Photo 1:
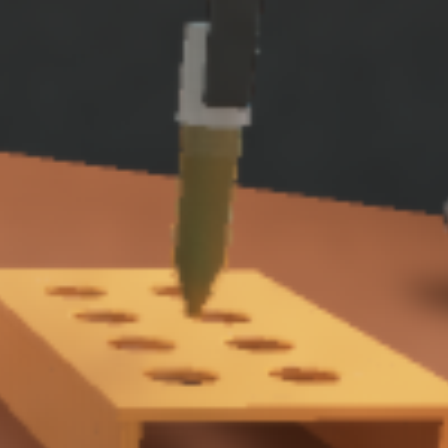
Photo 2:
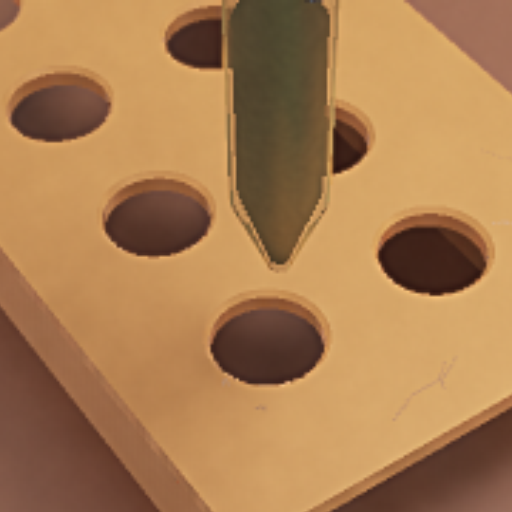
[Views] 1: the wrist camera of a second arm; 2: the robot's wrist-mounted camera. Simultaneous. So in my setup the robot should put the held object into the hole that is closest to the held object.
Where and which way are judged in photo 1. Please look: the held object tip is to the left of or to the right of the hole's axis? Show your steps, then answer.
Lower end at (193, 317), hole at (180, 374)
Gap along the axis ≈ 9.4 mm
Pushed straight in, it lands at (187, 374)
Its miss has a component of 7.6 px right
Scale that way ≈ 6.33 px/mm
Offset = 7.6 / 6.33 = 1.2 mm
Final answer: Right

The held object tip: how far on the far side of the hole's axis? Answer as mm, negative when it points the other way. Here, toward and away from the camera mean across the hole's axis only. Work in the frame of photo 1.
0.0

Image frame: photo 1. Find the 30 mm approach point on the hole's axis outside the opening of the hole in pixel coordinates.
(198, 185)

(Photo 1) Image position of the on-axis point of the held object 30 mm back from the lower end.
(212, 124)

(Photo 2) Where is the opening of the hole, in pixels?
(267, 336)

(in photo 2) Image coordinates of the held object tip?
(279, 263)

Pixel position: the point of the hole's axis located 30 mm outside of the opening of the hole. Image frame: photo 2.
(265, 70)

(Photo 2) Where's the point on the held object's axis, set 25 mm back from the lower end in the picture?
(280, 15)

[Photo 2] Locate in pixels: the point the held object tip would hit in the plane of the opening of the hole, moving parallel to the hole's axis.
(278, 334)
